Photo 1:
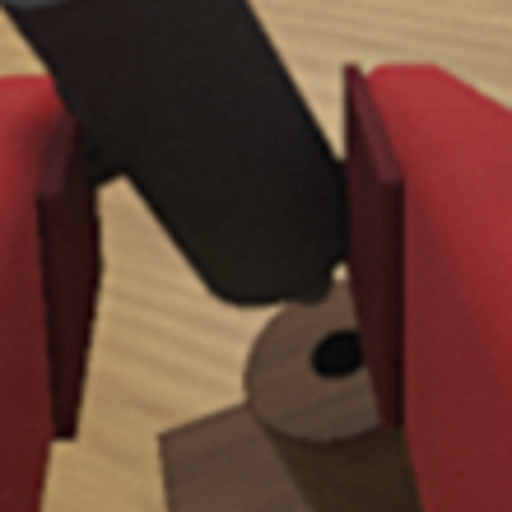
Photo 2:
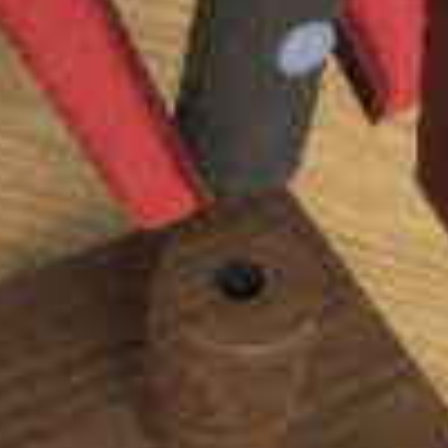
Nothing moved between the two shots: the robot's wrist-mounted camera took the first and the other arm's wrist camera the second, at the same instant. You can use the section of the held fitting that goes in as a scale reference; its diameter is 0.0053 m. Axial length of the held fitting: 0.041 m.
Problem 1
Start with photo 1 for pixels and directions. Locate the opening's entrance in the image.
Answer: [341, 353]
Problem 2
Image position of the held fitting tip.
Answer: [314, 289]
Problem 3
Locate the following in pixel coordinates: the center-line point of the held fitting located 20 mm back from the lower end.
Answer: [213, 134]
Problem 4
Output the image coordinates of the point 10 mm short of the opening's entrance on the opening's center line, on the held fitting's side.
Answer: [304, 282]
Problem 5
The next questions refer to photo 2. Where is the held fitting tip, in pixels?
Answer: [226, 192]
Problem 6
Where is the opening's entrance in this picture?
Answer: [238, 280]
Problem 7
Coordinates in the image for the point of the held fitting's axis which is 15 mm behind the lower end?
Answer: [246, 97]
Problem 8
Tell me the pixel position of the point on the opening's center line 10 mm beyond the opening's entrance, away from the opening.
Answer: [249, 228]
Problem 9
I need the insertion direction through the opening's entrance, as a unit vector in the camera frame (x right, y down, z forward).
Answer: [-0.03, 0.65, 0.76]
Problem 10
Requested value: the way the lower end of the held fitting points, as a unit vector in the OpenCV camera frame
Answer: [-0.07, 0.71, 0.70]
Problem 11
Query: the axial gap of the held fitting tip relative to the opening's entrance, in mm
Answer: 12.5
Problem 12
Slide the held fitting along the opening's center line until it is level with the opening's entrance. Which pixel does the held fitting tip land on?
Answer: [213, 258]
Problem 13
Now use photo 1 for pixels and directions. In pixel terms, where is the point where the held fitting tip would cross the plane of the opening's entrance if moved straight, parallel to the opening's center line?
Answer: [360, 380]
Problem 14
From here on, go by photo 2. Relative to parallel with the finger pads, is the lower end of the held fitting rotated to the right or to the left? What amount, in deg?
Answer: 23.3° left
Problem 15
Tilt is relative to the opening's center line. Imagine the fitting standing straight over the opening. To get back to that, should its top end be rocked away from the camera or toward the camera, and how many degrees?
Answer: Toward the camera, 4.7 degrees.
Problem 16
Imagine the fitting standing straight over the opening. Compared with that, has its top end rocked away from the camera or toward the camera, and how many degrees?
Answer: Away from the camera, 4.7 degrees.
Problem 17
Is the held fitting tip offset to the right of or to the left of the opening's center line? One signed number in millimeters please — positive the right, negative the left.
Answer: -3.3
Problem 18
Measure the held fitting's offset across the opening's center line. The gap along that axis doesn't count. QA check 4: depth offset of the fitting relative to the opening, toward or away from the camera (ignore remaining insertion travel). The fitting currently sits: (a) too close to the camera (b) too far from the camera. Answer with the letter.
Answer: b
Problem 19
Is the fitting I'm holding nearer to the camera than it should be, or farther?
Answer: It's farther than it should be.
